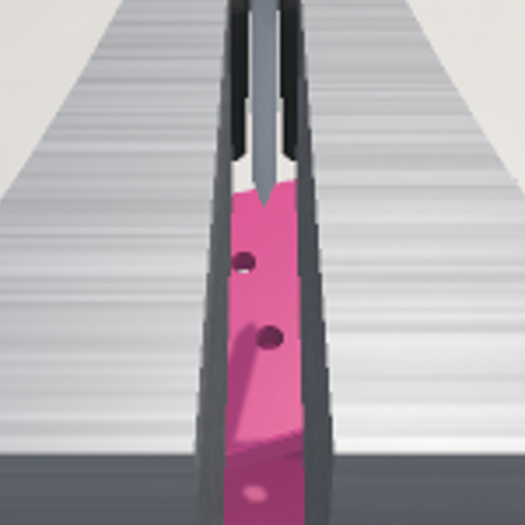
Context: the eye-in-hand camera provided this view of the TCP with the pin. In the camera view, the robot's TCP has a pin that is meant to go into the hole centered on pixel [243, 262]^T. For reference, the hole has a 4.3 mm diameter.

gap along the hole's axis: 16.7 mm
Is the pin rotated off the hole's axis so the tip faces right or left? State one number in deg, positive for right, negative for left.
-2
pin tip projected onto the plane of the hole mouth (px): [268, 280]
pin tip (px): [264, 204]
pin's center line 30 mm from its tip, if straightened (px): [255, 41]
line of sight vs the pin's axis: 41°
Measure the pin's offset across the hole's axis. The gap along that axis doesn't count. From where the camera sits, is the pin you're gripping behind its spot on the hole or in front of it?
In front
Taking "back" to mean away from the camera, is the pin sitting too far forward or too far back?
too far forward
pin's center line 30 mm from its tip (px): [264, 46]
